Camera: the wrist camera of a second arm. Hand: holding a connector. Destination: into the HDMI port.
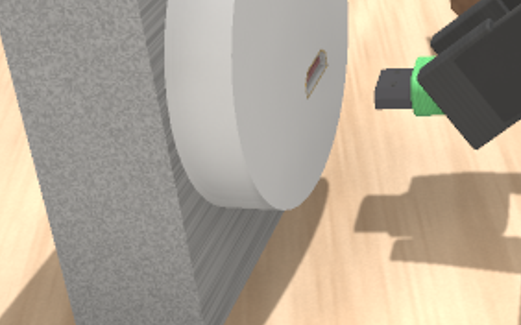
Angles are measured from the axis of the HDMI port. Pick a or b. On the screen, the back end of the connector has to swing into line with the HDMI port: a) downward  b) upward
a

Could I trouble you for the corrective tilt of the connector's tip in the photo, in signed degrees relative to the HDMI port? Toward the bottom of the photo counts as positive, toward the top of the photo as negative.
-3°

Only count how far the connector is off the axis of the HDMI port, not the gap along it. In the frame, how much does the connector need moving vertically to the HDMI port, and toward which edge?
3.3 mm, toward the top edge

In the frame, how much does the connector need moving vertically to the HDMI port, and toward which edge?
3.3 mm, toward the top edge

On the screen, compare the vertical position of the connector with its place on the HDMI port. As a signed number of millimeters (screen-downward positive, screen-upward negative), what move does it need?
-3.3 mm

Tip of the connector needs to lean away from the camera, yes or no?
Yes

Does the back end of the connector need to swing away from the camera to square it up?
No

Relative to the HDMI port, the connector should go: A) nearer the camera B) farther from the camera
A

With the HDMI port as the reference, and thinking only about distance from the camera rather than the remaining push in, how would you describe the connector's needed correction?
Closer to the camera
